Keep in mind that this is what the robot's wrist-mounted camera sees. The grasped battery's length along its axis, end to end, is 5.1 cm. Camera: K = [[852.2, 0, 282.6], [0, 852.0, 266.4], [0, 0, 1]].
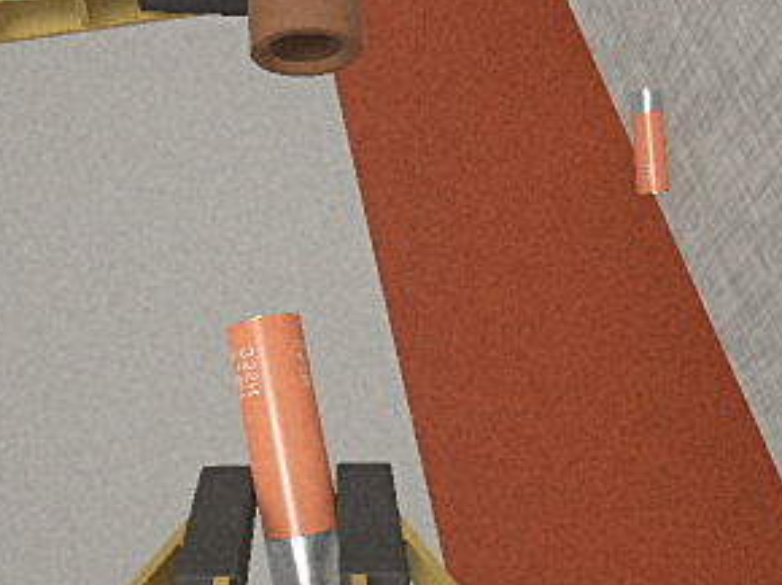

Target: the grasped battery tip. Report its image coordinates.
(262, 321)

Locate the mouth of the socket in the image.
(305, 54)

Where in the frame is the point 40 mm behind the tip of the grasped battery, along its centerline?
(303, 535)

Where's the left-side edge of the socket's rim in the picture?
(269, 55)

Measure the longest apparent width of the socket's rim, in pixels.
74 px

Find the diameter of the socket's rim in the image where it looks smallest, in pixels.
32 px

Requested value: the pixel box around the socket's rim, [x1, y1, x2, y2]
[269, 37, 342, 69]

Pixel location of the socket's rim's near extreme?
(306, 37)

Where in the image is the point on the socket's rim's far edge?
(305, 69)

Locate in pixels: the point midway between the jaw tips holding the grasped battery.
(296, 481)

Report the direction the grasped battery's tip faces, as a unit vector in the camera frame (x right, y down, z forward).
[-0.19, -0.96, 0.19]

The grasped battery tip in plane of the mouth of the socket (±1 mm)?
no

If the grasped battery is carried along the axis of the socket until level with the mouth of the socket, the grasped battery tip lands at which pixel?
(257, 56)

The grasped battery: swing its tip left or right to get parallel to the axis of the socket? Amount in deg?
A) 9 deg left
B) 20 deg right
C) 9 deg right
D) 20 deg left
C

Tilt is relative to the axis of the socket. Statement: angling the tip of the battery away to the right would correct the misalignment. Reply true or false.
true

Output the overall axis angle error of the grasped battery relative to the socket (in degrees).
9 deg
